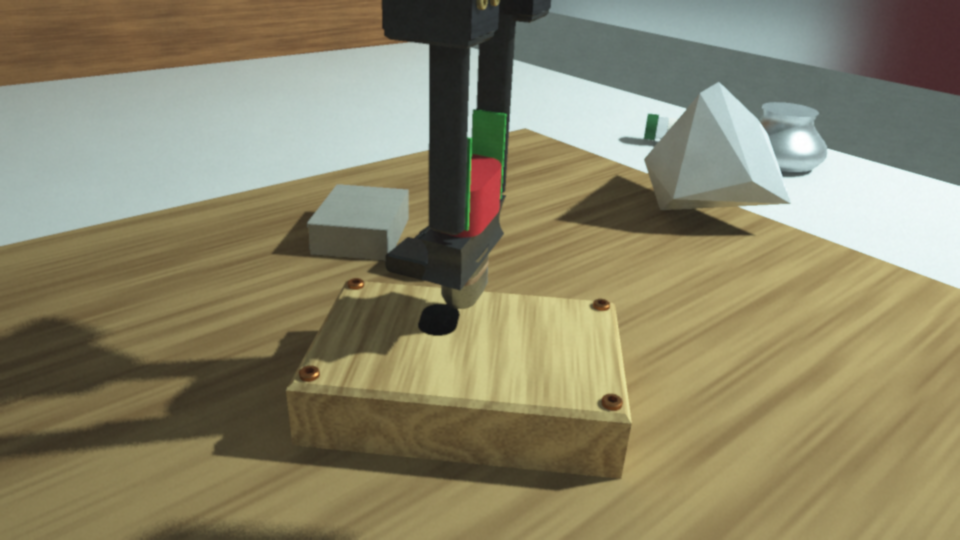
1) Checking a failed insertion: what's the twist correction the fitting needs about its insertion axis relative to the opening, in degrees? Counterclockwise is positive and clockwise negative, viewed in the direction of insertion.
17°
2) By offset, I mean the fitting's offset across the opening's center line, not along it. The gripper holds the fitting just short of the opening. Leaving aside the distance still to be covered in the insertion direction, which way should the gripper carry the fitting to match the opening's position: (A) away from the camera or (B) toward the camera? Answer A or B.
B
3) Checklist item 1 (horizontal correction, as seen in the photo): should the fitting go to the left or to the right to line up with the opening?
Left
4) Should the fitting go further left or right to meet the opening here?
left
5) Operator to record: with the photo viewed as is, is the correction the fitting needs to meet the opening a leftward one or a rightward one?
Leftward
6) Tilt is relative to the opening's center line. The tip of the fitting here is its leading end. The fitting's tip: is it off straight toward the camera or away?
Away, by 6°.
